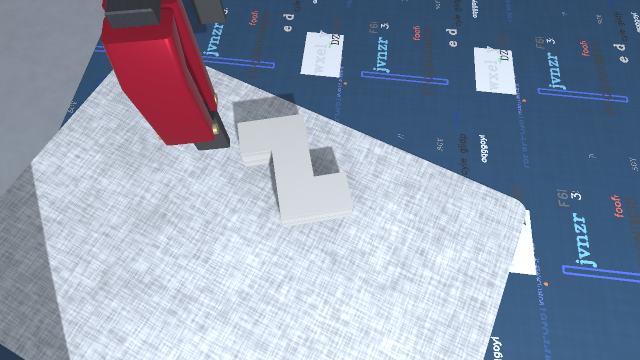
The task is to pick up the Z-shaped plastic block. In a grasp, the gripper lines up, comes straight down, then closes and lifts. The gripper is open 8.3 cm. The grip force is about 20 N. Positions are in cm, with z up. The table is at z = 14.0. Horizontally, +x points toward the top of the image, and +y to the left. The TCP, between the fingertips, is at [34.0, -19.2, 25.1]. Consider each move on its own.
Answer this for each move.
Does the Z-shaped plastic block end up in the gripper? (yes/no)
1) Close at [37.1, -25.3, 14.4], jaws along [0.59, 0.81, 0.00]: no
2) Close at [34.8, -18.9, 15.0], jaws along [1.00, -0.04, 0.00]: yes
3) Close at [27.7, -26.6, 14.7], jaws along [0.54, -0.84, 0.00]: no
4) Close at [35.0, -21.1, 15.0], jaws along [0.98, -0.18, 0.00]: yes
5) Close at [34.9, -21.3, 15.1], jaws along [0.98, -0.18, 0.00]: yes
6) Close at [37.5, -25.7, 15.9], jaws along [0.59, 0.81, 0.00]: no
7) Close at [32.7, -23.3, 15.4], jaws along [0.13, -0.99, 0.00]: yes
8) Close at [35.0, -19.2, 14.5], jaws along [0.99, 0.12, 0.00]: yes
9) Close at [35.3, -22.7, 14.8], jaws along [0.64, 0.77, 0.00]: no
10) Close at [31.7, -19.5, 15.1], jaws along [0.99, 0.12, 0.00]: no
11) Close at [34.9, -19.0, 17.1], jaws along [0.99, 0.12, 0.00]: no
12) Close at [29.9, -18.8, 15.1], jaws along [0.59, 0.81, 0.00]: no
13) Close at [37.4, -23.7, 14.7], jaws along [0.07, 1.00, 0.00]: no
